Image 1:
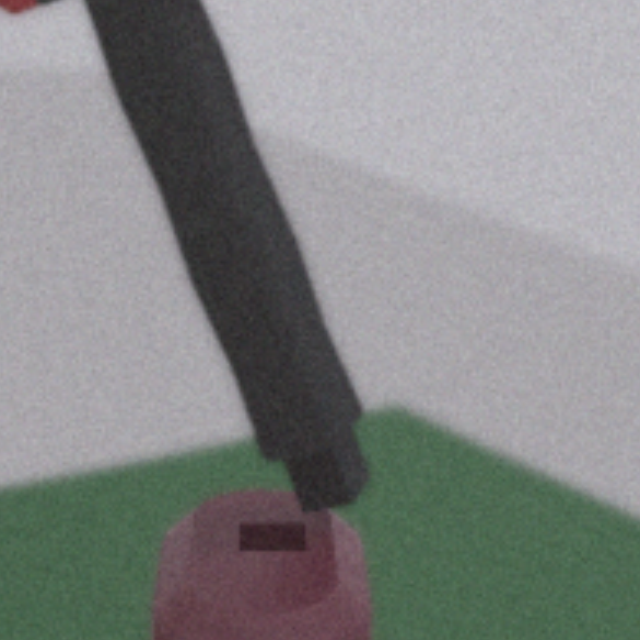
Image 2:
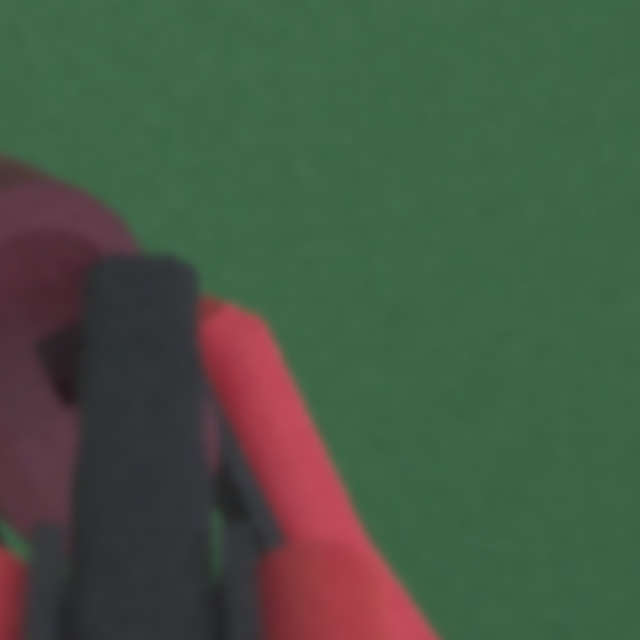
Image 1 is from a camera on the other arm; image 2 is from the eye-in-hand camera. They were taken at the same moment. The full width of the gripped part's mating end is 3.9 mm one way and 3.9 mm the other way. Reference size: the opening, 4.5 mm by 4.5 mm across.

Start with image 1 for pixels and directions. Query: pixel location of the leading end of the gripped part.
(338, 495)
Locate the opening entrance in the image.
(272, 536)
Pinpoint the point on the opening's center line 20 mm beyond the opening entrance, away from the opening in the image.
(273, 250)
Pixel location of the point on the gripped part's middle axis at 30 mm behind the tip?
(178, 92)
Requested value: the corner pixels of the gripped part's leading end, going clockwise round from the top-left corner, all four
(322, 485), (372, 476), (355, 505), (303, 513)
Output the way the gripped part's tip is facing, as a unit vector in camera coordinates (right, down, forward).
[0.36, 0.93, 0.06]
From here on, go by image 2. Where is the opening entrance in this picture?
(81, 359)
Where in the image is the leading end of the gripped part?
(141, 285)
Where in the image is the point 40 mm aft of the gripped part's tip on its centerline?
(142, 614)
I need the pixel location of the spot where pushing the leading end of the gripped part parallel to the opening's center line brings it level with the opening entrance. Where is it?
(131, 279)
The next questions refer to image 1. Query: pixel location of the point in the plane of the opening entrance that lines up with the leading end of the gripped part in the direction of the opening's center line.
(338, 519)
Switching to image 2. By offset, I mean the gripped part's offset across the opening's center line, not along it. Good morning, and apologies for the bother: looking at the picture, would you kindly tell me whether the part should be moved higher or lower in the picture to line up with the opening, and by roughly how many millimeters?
Lower, by 5 mm
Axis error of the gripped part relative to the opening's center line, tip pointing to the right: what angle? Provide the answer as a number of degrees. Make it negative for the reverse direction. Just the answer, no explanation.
19
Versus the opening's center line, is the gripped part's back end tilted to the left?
Yes
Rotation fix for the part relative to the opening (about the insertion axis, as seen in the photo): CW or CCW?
CCW
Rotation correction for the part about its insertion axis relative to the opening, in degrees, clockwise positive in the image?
-23
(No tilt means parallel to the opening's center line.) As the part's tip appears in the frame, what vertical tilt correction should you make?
Tip tilted down
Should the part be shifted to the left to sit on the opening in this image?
Yes
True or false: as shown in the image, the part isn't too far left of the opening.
True
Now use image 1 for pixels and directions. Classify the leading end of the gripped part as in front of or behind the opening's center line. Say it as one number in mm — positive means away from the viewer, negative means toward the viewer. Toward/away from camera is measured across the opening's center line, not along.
3
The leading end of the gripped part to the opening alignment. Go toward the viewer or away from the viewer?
Toward
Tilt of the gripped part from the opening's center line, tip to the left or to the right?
Right
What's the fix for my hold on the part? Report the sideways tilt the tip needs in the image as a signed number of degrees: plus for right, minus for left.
-21°
